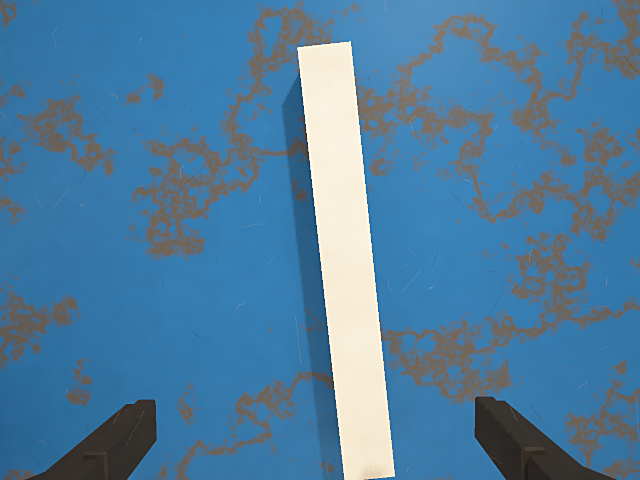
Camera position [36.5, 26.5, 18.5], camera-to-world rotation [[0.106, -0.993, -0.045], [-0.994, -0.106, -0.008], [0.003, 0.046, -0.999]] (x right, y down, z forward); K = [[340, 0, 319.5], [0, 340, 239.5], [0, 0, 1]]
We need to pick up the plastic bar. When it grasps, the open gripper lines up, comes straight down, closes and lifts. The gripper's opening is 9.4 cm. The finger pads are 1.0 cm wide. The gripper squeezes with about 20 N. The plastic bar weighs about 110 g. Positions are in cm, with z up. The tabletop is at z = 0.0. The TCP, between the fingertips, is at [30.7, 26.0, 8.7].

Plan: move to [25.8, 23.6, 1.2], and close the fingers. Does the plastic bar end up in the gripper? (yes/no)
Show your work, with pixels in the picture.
Open fingertips: [262, 433] and [441, 431]
Their height above the table: 1.2 cm
Way in: clear.
The fingers overlap it by 1.2 cm from their tips.
Width at the pads: 2.5 cm
Once gripped, the pads press on it head-on.
Weight: about 110 g
Center of mass: [345, 265], 8.9 cm horizontally from the middle of where it's gripped
The pads can hold that.
Answer: yes
